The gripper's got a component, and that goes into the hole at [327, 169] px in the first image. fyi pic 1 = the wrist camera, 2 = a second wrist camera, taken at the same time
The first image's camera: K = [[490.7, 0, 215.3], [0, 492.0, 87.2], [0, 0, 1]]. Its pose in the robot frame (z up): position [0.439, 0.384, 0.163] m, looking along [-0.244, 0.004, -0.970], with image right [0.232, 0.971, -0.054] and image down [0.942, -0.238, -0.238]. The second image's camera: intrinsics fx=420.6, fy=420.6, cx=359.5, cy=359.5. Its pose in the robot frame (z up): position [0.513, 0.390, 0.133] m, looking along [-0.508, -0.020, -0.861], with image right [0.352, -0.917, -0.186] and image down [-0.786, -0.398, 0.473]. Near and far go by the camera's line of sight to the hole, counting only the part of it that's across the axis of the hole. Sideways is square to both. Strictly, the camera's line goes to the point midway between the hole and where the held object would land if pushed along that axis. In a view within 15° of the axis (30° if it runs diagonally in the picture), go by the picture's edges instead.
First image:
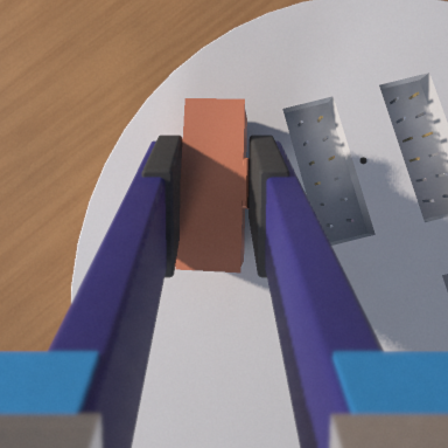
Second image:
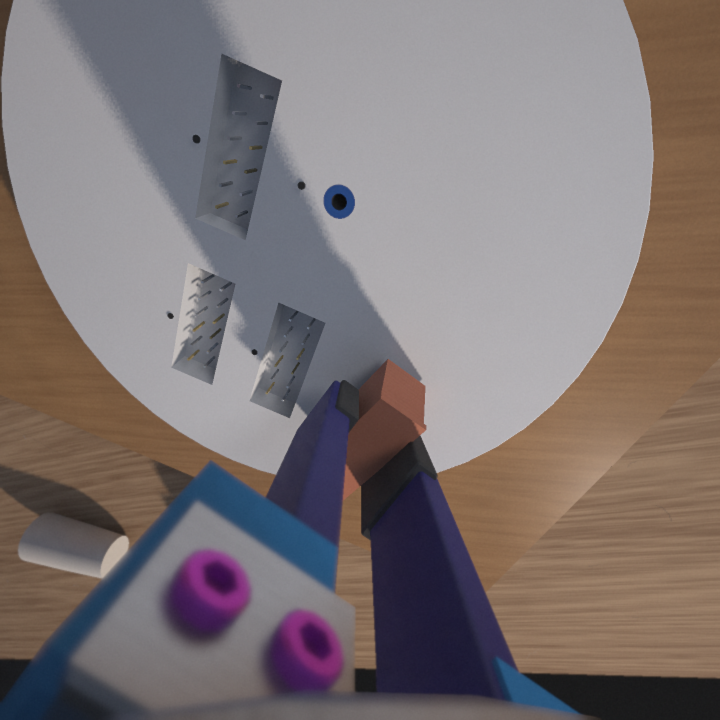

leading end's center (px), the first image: (219, 186)
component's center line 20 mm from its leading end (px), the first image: (212, 181)
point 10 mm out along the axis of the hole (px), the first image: (333, 166)
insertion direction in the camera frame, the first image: [0.05, 0.24, 0.97]
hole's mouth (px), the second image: (284, 364)
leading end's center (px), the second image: (368, 409)
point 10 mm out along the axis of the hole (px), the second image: (273, 380)
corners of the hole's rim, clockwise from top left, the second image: (278, 302), (325, 322), (289, 418), (249, 401)
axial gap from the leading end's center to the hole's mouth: 1.0 mm
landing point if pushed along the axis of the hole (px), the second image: (369, 408)
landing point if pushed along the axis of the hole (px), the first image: (220, 186)

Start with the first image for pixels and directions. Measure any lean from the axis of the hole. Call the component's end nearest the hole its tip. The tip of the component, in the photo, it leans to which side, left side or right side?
right

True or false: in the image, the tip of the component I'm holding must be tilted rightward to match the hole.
False

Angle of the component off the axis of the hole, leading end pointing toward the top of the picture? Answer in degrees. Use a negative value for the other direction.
-1

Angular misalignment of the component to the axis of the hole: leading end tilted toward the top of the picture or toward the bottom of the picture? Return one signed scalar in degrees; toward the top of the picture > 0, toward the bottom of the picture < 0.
-1

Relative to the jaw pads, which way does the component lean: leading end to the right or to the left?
right

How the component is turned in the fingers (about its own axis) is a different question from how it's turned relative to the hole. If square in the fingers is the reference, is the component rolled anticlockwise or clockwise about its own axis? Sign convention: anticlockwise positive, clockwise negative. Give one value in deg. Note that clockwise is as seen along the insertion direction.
-2

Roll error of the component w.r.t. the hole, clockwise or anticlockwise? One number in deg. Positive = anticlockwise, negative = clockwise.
-16

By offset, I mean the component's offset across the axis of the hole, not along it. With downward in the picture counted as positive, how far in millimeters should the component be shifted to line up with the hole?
-4.6 mm

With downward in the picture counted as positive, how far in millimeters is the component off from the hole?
+4.6 mm
